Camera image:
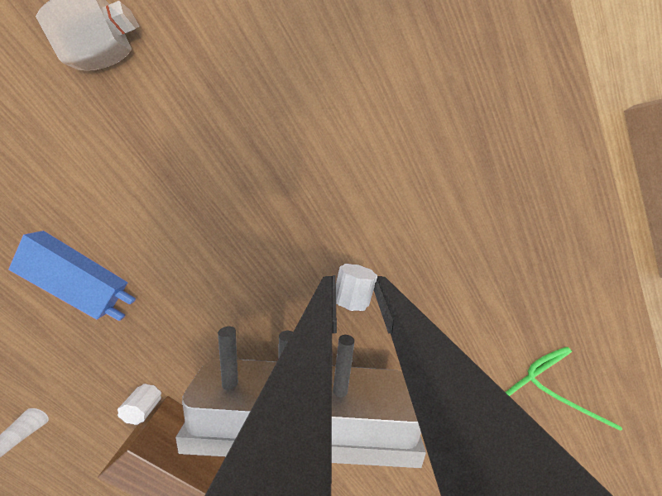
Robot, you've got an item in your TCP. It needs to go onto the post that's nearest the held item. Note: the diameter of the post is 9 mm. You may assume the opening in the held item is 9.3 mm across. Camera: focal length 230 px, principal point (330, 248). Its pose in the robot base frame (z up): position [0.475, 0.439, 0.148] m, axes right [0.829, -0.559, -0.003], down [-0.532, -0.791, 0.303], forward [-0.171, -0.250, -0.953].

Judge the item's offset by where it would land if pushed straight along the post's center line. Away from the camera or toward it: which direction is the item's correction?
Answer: Toward the camera.

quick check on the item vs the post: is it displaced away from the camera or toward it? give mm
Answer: away from the camera, 8 mm

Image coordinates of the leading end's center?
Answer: (350, 301)

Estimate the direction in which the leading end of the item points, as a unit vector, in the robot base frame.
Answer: [-0.72, -0.70, 0.03]

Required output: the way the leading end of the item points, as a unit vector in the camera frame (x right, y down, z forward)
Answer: [-0.21, 0.94, 0.27]

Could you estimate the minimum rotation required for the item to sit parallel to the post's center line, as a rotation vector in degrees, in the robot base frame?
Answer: [1, -1, 7]

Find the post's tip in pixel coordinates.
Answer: (346, 339)

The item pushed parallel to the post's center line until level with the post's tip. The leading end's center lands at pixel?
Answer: (346, 330)

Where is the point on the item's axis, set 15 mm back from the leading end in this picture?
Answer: (357, 277)

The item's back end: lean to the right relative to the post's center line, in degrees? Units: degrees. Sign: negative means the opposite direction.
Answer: 7

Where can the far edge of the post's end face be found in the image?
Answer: (347, 334)

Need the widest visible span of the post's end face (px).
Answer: 16 px

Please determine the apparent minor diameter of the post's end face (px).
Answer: 11 px
